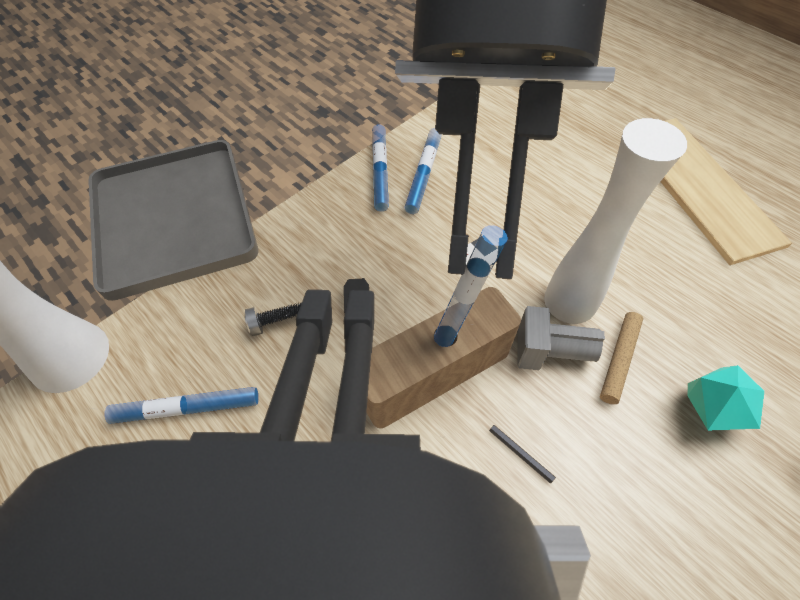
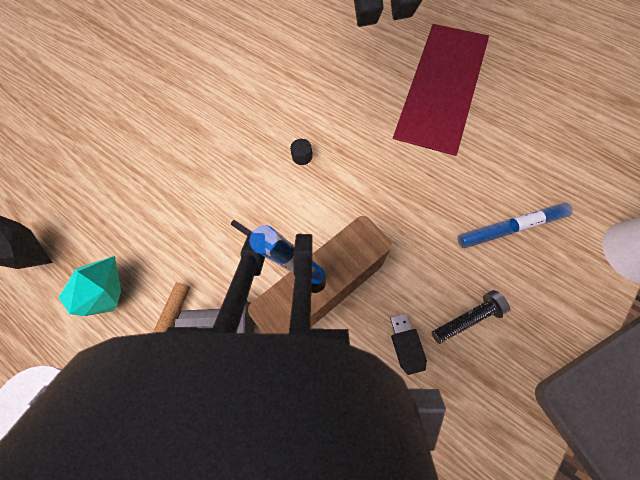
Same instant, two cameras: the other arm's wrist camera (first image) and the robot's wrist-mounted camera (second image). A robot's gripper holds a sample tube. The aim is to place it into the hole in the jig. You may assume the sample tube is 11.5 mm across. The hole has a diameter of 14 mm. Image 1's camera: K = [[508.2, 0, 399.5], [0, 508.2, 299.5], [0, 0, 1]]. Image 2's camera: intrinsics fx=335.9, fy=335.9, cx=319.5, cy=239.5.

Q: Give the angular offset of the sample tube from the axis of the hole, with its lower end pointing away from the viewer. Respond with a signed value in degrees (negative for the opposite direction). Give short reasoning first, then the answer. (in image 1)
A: Lower end at (443, 339)
50 mm back along its center line: (468, 288)
If it were straight, that would be at (449, 292)
The difference has a component of 6.8 px away from the viewer
At about 1.72 px/mm, that's 6.8 / 1.72 = 4.0 mm
Its rear end leans asin(4.0 / 50) = 5° that way, so its lower end points toward the viewer
Answer: -5
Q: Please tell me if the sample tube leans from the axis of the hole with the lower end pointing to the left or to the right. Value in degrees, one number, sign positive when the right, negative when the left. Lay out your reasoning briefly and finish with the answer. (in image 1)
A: Lower end at (443, 339)
50 mm back along its center line: (468, 288)
If it were straight, that would be at (449, 292)
The difference has a component of 18.6 px to the right
At about 2.06 px/mm, that's 18.6 / 2.06 = 9.0 mm
Its rear end leans asin(9.0 / 50) = 10° that way, so its lower end points to the left
Answer: -10
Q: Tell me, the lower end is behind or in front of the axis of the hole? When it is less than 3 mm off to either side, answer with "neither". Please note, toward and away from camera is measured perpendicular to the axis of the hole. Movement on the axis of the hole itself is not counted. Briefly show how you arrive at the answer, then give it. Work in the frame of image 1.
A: Image 1: lower end at (443, 339), hole at (445, 335)
Image 2: lower end at (316, 275), hole at (315, 282)
Let g be the gap along the axis, d the offset away from image 1's camera, and s the offset to the right in image 1
s ≈ -1.1 mm
In image 1 it looks -2.0 mm out along the axis: 0.47 g + 0.88 d = -2.0
In image 2 it looks 3.9 mm out along the axis: 0.23 g - 0.94 d + 0.24 s = 3.9
Solving: g = 2.8 mm, d = -3.8 mm
Answer: In front
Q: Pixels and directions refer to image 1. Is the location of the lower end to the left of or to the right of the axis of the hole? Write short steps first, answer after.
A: Lower end at (443, 339), hole at (445, 335)
Gap along the axis ≈ 2.7 mm
Pushed straight in, it lands at (442, 341)
Its miss has a component of 2.0 px to the left
Scale that way ≈ 1.74 px/mm
Offset = 2.0 / 1.74 = 1.1 mm
Answer: Left
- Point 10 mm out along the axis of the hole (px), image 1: (446, 327)
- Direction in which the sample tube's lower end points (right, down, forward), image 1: [-0.18, 0.56, 0.81]
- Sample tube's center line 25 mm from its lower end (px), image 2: (306, 268)
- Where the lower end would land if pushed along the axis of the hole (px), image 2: (316, 276)
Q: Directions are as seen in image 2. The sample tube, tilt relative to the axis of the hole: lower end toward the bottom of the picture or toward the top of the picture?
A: Up
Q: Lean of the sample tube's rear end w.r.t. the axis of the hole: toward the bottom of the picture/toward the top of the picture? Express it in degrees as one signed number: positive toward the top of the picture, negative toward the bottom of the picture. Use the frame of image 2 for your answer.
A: -5
